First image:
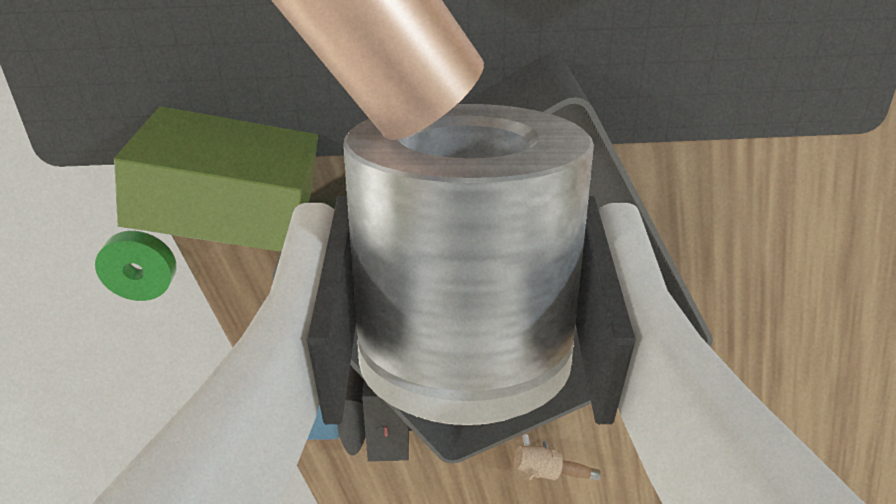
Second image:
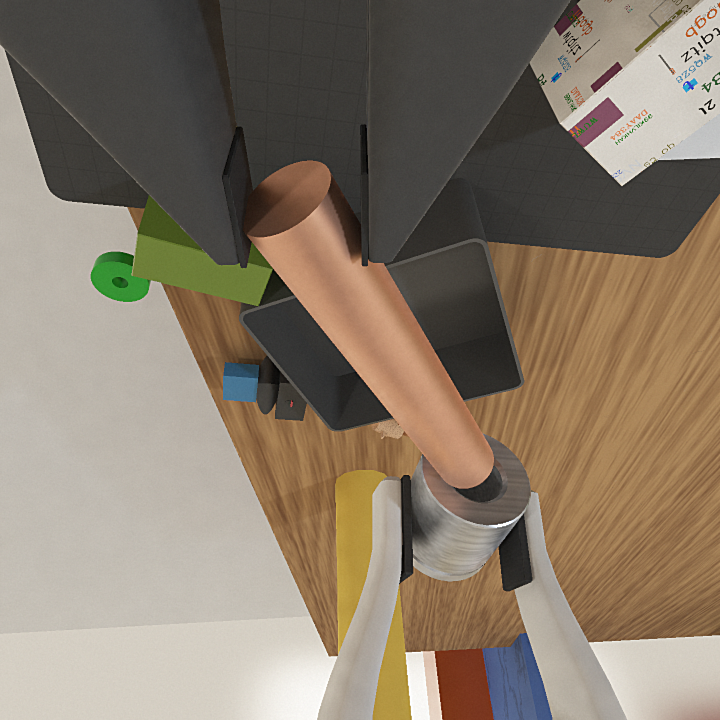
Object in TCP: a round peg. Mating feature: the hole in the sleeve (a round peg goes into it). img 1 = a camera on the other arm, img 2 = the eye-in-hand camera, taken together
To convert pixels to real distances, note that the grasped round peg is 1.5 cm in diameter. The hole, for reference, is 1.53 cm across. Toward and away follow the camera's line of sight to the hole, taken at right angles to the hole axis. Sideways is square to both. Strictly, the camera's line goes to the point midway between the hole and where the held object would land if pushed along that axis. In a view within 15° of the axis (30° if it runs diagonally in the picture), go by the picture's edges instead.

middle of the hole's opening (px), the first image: (468, 135)
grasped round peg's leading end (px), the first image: (432, 97)
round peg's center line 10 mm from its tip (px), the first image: (381, 29)
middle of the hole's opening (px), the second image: (476, 474)
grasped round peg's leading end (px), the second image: (465, 461)
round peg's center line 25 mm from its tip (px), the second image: (435, 417)
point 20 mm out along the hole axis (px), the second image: (503, 429)
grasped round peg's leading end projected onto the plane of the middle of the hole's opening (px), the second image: (460, 470)
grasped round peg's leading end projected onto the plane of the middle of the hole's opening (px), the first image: (432, 133)

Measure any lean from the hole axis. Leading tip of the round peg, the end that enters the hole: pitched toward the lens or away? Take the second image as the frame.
Away

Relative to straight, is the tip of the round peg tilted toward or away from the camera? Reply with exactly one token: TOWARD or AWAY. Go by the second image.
AWAY

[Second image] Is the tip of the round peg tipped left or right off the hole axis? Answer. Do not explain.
right
